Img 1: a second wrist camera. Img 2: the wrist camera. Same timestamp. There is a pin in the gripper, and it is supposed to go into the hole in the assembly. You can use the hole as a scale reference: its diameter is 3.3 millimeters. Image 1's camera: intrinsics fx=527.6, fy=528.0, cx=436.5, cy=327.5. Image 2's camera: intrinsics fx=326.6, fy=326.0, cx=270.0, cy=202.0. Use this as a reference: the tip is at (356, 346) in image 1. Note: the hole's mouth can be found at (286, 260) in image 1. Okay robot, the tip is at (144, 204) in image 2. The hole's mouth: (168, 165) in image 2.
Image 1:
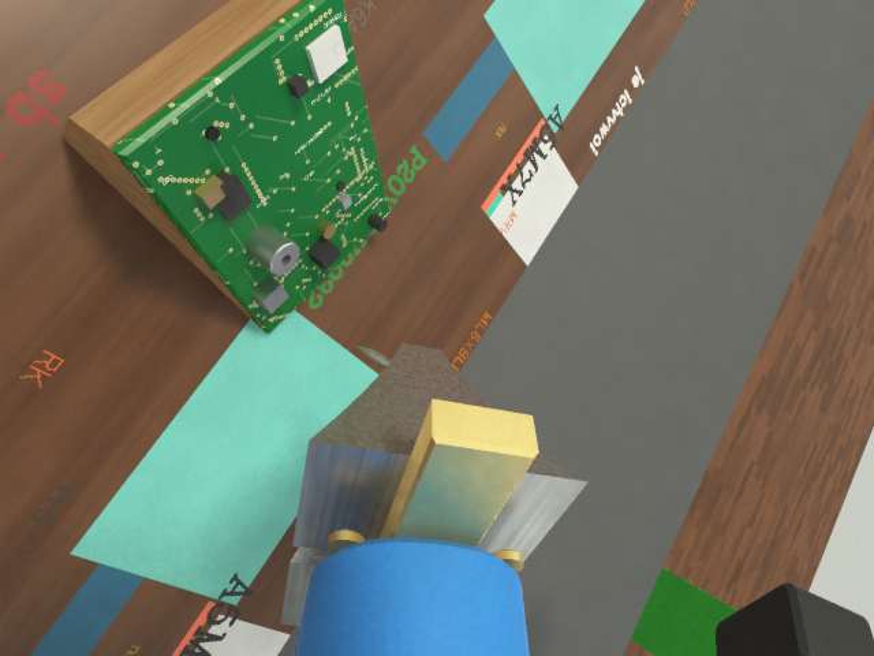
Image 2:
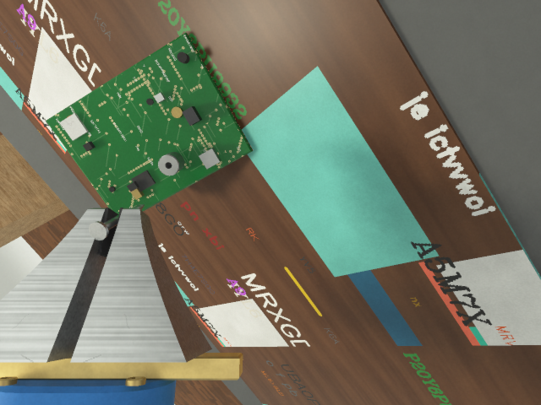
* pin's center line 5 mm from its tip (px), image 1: (372, 355)
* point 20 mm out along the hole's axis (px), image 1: (339, 298)
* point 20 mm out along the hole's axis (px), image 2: (154, 173)
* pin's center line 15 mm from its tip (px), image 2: (122, 217)
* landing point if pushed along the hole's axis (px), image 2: (170, 183)
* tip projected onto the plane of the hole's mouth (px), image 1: (258, 272)

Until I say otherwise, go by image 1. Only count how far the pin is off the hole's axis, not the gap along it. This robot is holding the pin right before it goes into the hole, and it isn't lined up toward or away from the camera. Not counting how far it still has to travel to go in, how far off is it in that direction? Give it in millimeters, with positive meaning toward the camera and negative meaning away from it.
+6 mm

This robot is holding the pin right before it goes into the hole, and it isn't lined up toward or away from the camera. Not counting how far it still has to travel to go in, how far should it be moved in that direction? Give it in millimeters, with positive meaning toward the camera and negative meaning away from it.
-6 mm

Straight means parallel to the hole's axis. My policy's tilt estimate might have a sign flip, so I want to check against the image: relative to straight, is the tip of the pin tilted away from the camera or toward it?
The tip is tilted away from the camera.

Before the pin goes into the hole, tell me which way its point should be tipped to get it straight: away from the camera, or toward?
Toward

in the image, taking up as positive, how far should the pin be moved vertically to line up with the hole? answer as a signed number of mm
+7 mm

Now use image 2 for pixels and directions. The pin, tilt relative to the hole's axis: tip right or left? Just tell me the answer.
right

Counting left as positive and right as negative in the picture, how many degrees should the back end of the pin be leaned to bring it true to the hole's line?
-8°
